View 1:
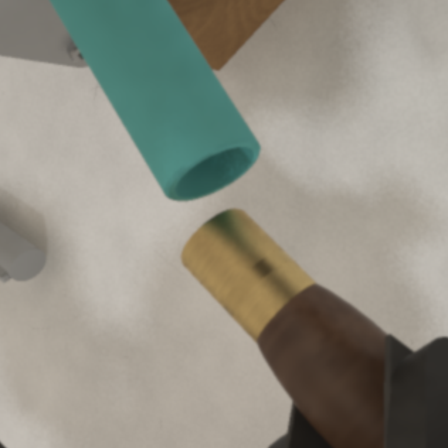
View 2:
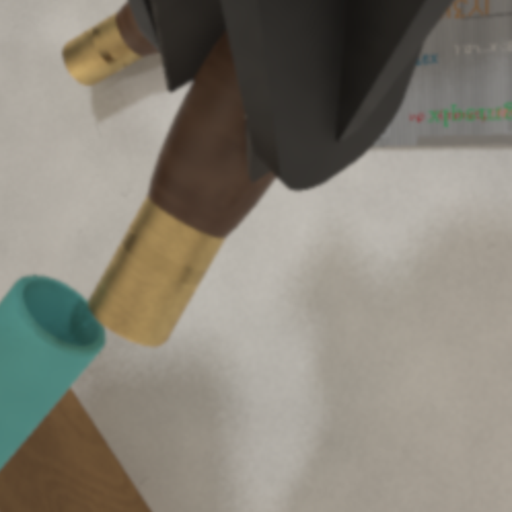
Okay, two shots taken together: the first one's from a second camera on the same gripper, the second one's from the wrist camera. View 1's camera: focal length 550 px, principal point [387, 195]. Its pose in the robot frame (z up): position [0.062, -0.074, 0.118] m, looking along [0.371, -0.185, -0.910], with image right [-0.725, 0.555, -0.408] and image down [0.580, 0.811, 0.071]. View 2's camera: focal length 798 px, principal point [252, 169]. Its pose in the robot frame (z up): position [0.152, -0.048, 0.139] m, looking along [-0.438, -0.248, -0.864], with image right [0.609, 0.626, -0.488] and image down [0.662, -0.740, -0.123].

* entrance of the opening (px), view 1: [216, 173]
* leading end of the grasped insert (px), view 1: [212, 236]
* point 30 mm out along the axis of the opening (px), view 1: [335, 365]
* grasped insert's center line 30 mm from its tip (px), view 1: [365, 392]
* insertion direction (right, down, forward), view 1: [-0.55, -0.81, 0.18]
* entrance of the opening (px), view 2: [62, 312]
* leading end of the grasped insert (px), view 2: [126, 322]
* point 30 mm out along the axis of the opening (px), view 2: [204, 137]
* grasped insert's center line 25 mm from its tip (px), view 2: [224, 148]
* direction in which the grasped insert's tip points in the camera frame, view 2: [-0.49, 0.86, 0.10]
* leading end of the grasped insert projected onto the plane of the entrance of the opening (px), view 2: [99, 353]
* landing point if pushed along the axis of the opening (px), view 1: [192, 202]
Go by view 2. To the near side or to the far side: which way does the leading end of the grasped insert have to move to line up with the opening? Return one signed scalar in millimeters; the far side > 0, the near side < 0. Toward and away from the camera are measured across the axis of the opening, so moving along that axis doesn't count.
2.1
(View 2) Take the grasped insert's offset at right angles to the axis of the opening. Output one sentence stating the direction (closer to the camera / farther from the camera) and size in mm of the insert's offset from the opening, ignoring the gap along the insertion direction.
The insert is 2.1 mm closer to the camera.
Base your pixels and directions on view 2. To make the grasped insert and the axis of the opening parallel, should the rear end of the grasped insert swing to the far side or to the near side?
near side
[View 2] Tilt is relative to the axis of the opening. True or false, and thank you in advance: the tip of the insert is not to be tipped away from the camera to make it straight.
False
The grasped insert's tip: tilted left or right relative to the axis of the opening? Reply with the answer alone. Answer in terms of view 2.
right
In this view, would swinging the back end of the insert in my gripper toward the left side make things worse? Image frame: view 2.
Yes
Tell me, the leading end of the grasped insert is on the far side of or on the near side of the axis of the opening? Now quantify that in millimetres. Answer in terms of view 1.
far side, 5.7 mm
